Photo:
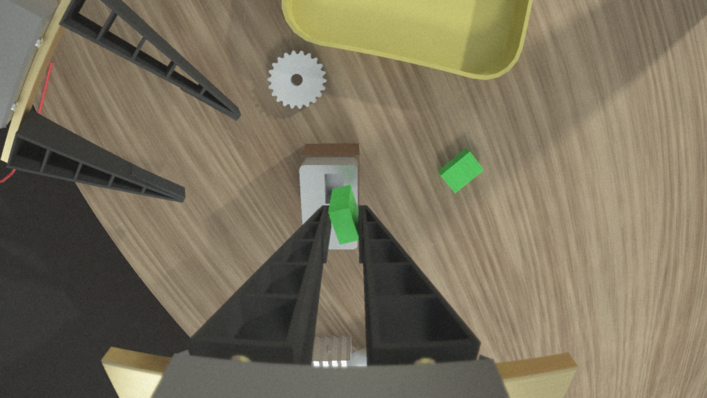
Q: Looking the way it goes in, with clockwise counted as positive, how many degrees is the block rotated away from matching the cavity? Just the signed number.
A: -16
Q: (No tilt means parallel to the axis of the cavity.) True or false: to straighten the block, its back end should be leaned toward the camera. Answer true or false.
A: true
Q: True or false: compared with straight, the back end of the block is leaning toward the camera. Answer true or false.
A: false
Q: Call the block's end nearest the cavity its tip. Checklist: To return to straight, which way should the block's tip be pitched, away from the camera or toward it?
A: The tip should be pitched 3° away from the camera.
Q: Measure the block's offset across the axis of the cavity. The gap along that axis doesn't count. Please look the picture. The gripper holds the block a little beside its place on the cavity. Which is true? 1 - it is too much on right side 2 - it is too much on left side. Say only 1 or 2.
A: 1
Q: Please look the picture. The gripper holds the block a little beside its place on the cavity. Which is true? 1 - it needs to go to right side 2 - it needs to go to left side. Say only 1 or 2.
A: 2
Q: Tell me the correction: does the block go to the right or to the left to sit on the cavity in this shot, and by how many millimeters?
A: To the left, 7 millimeters
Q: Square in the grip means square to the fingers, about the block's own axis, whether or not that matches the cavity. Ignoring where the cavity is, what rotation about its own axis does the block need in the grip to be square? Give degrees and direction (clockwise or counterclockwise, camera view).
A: 16° clockwise
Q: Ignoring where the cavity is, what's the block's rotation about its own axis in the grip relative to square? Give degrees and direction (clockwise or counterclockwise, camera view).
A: 16° counterclockwise
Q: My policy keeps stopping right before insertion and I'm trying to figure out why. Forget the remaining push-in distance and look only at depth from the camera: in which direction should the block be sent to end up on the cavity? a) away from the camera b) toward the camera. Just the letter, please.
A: a
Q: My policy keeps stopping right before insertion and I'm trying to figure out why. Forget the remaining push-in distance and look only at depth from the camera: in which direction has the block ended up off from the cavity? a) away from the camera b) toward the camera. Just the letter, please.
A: b
